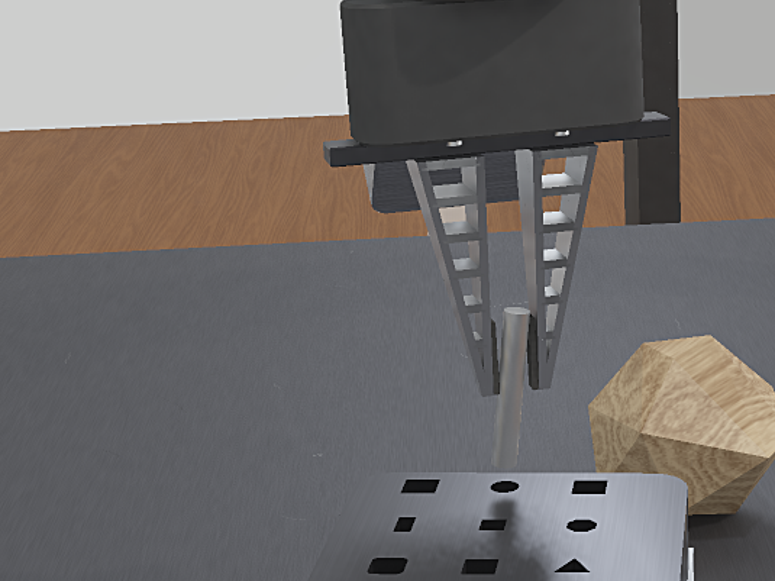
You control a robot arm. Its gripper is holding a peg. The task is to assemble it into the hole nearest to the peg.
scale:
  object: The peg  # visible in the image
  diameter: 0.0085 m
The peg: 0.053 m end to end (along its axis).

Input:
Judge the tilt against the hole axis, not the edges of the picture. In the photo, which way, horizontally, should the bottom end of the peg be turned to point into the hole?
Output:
Right

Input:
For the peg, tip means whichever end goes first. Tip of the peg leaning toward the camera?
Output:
Yes

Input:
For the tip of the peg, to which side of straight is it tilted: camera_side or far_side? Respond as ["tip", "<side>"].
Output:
["tip", "camera_side"]
